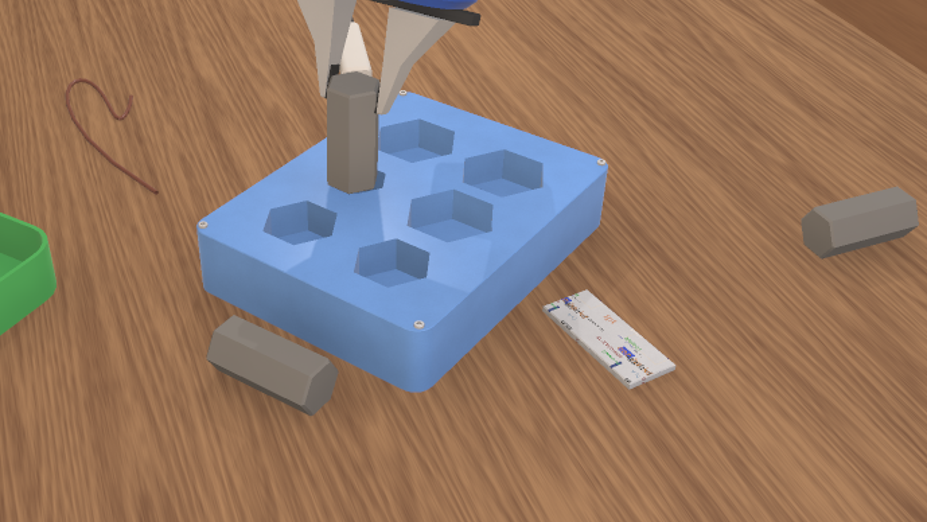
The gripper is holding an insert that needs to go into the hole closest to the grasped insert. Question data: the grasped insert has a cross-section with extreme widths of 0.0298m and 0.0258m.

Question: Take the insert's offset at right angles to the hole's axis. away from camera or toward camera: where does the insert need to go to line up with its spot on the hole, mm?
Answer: away from camera, 6.0 mm
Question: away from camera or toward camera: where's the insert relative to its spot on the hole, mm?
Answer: toward camera, 6.0 mm
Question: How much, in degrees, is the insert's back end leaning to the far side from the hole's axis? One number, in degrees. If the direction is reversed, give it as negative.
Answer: 0
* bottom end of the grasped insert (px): [352, 181]
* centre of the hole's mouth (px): [361, 179]
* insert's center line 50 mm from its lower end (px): [353, 100]
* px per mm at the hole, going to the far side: 1.0
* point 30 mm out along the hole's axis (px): [360, 132]
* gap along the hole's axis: 2.6 mm
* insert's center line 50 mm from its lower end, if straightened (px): [351, 100]
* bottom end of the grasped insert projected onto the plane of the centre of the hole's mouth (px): [352, 185]
